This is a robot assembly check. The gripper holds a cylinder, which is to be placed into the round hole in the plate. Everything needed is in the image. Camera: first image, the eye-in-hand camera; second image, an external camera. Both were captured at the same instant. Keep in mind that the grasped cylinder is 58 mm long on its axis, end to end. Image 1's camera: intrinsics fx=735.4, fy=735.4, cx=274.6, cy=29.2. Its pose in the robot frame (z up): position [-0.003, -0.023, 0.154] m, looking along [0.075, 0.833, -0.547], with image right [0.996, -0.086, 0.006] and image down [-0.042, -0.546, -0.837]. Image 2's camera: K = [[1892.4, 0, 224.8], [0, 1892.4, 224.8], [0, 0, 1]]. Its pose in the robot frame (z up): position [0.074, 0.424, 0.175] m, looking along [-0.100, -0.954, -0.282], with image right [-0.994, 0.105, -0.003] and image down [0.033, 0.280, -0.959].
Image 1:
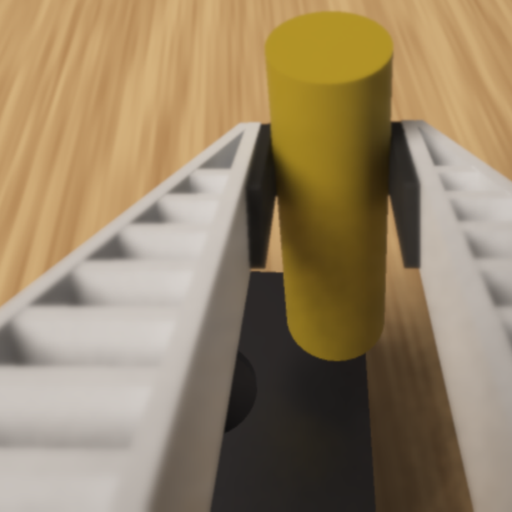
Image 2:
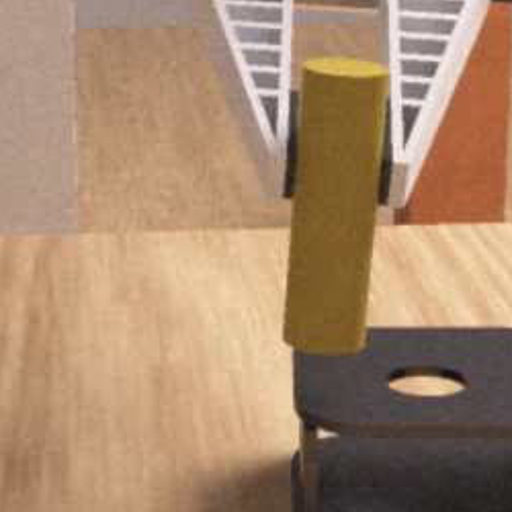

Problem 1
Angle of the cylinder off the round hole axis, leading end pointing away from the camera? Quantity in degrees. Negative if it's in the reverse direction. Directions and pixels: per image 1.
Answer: -0.1
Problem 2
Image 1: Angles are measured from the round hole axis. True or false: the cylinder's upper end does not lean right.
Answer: true
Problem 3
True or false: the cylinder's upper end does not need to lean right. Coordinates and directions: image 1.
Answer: false
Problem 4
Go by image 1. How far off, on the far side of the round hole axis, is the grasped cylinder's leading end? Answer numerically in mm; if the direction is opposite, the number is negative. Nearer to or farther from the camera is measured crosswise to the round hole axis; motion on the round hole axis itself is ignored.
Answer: +6.4
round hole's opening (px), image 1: (207, 387)
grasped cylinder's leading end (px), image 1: (335, 315)
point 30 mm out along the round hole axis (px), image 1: (199, 277)
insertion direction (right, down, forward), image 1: [-0.01, 0.84, 0.55]
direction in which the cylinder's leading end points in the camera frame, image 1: [0.06, 0.84, 0.54]
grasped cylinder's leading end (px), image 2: (323, 340)
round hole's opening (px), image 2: (426, 380)
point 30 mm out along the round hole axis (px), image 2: (430, 245)
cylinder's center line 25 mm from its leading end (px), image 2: (332, 225)
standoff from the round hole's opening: 11.6 mm
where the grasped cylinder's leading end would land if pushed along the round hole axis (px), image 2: (322, 392)
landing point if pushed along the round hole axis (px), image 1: (332, 354)
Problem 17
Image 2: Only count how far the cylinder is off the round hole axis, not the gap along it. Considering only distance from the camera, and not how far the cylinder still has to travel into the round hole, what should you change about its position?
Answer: Move it farther from the camera
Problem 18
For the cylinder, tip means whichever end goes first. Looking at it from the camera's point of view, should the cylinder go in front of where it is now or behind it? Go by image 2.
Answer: behind
